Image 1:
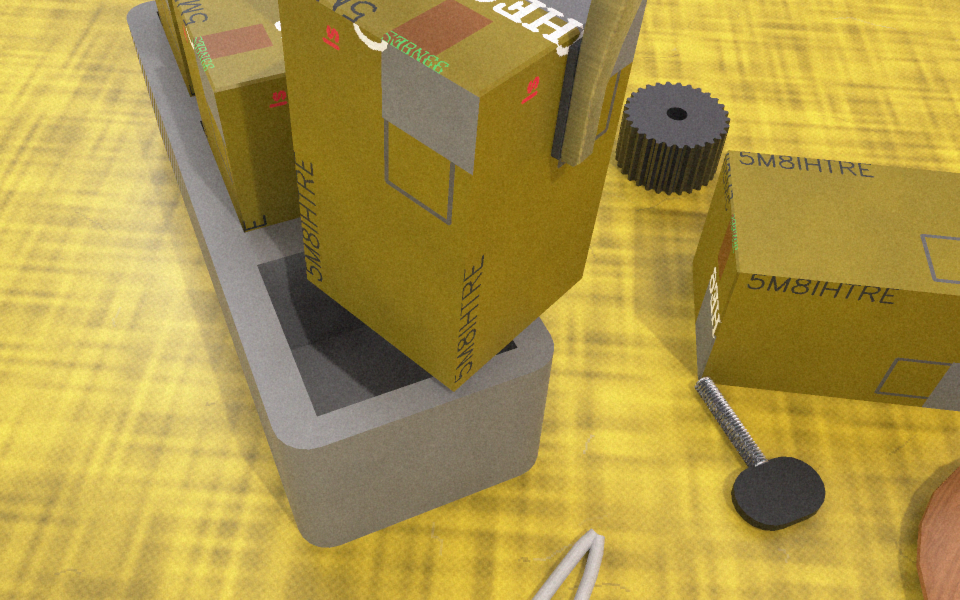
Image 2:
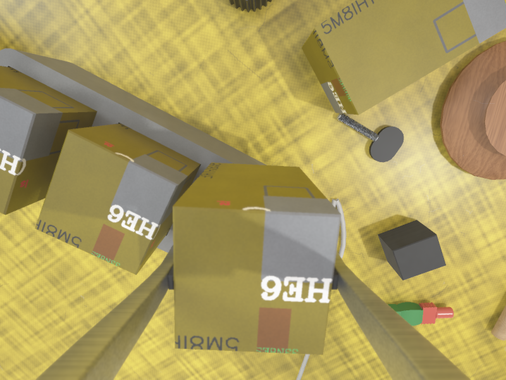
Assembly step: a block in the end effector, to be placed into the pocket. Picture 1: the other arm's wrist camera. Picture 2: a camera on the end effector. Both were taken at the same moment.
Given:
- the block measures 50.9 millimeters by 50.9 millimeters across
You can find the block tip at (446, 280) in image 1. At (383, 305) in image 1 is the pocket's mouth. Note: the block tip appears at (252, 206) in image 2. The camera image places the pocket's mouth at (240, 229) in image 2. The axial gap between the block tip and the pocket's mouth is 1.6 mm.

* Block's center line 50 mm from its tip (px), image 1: (456, 129)
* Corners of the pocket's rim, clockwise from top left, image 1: (256, 265), (437, 213), (517, 347), (316, 416)
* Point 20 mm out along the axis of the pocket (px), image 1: (379, 251)
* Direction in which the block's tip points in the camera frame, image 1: [-0.07, 0.65, 0.76]
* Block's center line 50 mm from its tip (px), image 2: (252, 240)
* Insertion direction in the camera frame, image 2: [0.03, -0.27, 0.96]
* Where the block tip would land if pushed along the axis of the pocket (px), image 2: (253, 205)
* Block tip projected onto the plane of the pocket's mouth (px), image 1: (446, 284)
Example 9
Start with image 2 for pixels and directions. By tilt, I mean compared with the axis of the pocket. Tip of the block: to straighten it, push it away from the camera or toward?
Toward
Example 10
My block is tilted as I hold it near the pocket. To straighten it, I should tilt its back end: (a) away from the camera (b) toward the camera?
a
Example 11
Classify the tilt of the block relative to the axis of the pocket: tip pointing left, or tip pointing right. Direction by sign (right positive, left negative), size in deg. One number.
-1
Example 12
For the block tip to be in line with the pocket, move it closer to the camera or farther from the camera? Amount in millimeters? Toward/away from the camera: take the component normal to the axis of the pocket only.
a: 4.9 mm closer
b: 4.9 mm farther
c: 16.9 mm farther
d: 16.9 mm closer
c
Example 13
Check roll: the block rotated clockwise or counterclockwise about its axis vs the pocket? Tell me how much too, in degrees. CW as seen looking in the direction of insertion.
Counterclockwise, 25°
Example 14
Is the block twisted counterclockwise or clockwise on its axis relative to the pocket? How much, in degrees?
Counterclockwise, 25°
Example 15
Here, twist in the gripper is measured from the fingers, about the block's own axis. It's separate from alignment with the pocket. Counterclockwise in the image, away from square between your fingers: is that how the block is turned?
No
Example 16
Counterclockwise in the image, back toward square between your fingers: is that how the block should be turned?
Yes
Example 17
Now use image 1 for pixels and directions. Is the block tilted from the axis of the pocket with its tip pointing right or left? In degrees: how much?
Left, 2°
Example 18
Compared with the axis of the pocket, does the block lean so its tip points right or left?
Left
